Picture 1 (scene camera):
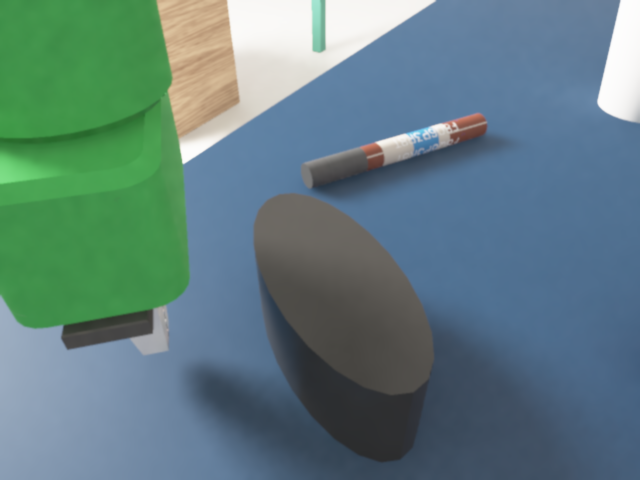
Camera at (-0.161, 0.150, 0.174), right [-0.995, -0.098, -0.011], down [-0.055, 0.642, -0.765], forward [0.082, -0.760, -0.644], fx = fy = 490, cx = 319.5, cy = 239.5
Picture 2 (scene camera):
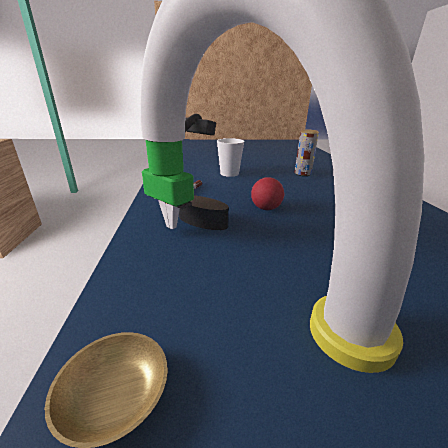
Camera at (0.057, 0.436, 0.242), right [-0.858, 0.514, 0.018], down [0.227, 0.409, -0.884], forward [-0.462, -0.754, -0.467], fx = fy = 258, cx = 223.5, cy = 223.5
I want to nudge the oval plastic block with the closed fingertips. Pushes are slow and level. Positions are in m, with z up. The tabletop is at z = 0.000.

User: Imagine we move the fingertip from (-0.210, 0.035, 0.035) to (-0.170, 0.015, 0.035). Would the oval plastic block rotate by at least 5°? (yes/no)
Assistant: no
